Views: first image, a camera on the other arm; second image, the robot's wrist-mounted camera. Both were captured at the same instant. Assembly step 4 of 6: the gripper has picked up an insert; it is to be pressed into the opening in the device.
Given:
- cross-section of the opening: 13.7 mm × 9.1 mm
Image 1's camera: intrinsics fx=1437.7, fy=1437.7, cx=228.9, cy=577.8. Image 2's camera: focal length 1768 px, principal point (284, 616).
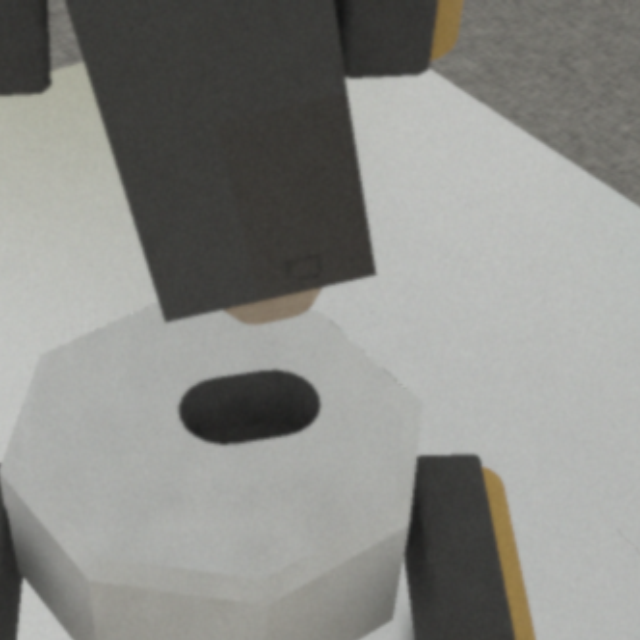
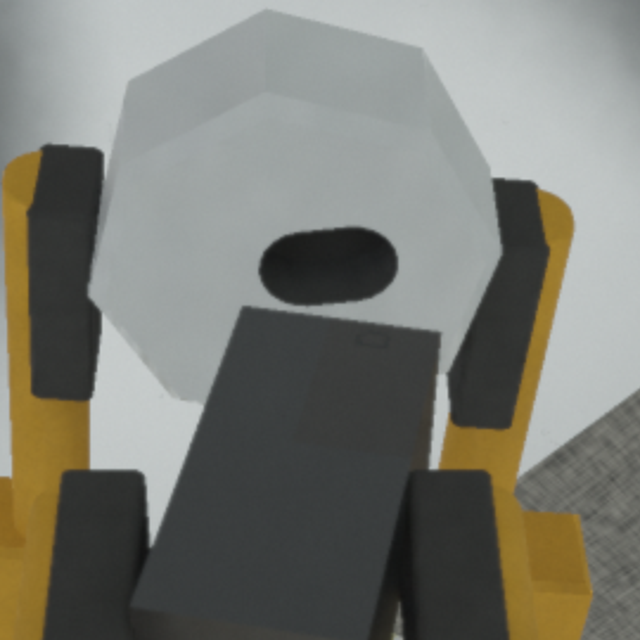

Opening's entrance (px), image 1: (249, 406)
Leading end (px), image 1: (274, 303)
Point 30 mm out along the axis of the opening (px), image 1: (257, 136)
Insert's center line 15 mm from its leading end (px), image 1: (241, 162)
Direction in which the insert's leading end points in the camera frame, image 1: [0.20, 0.62, 0.76]
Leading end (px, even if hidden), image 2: (352, 343)
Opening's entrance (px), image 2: (328, 267)
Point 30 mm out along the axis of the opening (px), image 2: (335, 482)
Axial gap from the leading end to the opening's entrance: 12.1 mm
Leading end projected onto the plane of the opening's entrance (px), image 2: (349, 263)
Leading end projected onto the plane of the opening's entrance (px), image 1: (270, 401)
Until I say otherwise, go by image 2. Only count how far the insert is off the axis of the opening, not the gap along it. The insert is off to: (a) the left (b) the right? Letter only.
b
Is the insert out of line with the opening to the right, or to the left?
right
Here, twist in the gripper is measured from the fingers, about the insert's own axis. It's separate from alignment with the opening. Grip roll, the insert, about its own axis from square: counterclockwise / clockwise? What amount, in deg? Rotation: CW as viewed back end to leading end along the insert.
0.2° clockwise
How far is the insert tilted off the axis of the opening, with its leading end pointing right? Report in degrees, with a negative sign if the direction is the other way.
11.8
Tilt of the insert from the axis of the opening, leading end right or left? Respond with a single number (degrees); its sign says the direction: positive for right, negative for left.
11.8
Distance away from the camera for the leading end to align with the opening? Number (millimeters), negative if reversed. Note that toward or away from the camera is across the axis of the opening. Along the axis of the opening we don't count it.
0.4
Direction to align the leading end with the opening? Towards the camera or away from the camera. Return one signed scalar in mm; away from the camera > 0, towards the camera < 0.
0.4
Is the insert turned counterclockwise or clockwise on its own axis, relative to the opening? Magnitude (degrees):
7.3° clockwise
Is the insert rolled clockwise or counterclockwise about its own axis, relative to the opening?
Clockwise
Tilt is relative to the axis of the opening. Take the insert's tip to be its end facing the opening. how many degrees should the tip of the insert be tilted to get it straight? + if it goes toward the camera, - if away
+3.1°
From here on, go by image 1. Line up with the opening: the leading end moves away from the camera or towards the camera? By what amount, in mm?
0.8 mm towards
